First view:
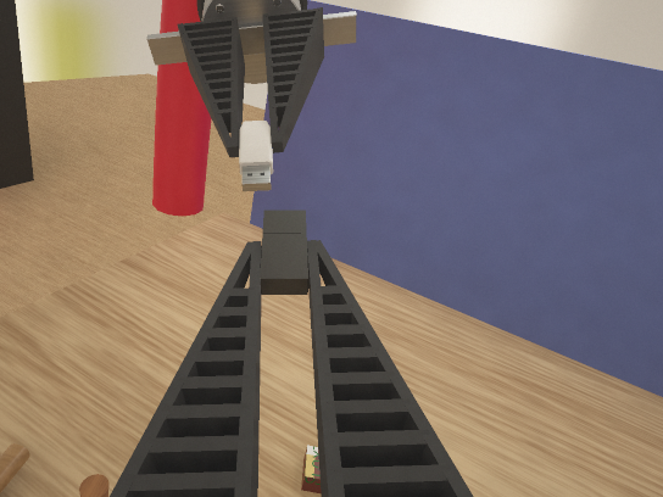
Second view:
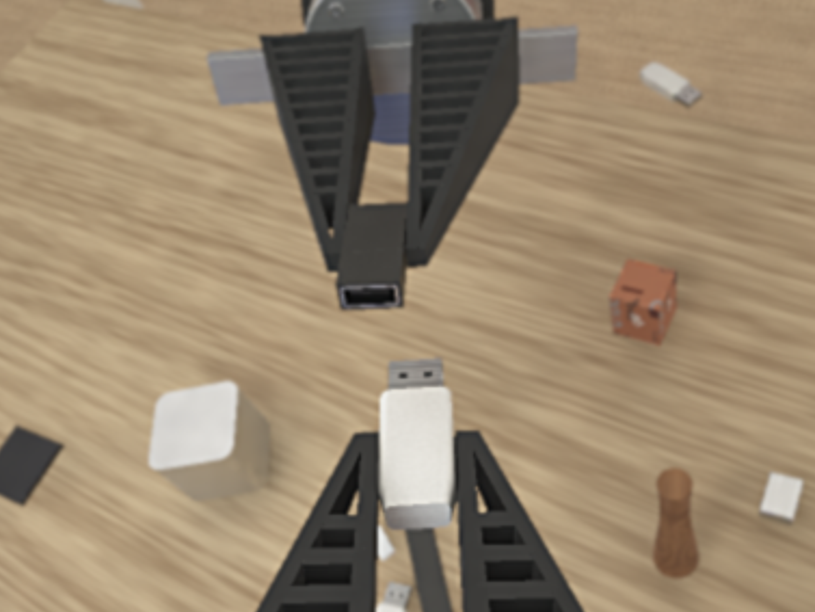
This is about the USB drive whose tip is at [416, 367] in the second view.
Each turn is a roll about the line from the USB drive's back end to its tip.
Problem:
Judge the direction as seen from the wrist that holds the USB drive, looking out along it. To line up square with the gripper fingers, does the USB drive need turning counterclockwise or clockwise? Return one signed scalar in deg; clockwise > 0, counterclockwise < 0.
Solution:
4
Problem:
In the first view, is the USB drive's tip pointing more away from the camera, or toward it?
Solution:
Toward
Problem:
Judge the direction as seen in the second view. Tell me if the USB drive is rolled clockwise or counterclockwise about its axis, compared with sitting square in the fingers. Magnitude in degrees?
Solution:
Counterclockwise, 4°
